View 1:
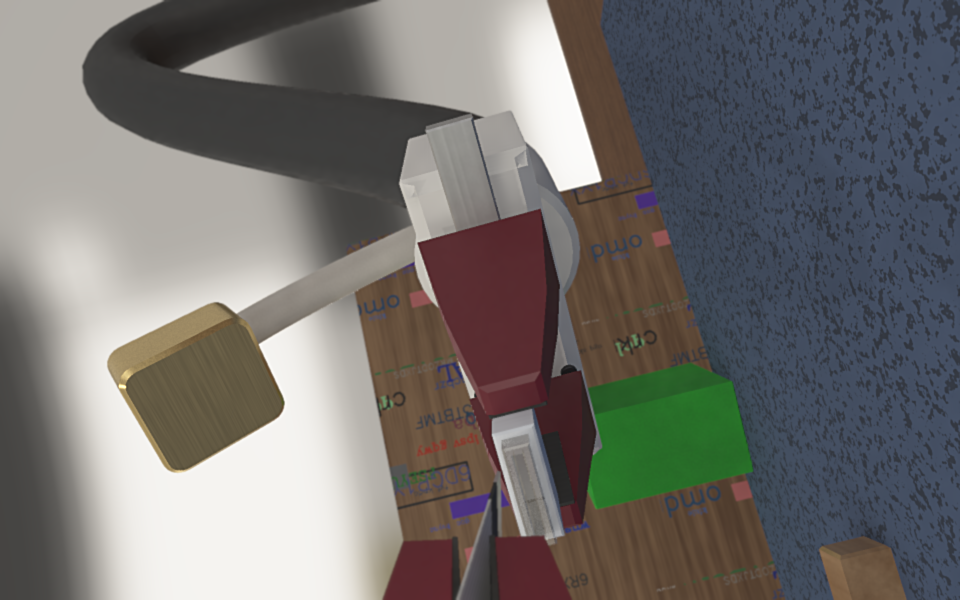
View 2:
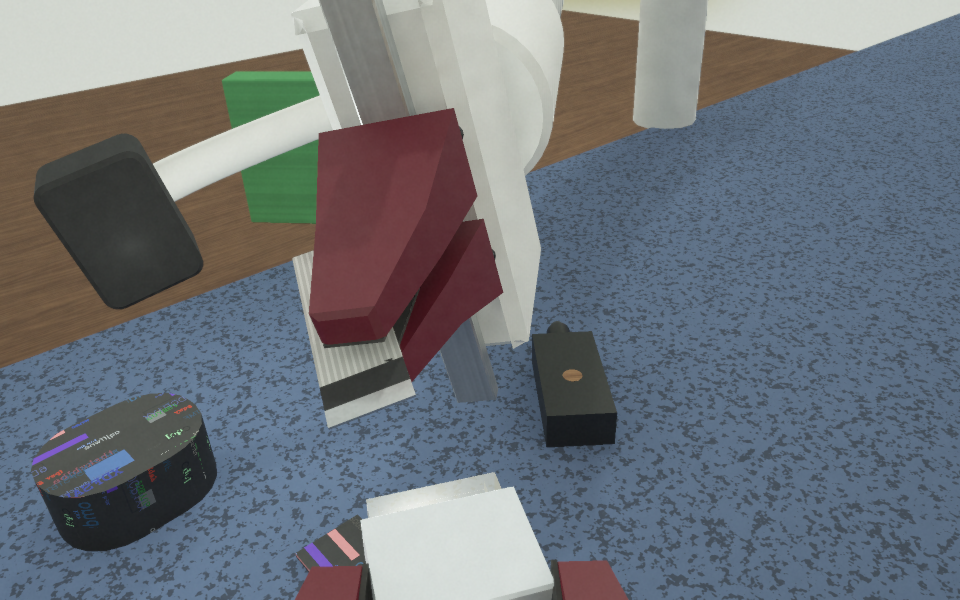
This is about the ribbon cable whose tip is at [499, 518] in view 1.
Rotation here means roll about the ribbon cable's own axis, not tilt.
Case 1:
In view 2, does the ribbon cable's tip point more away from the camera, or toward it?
Toward
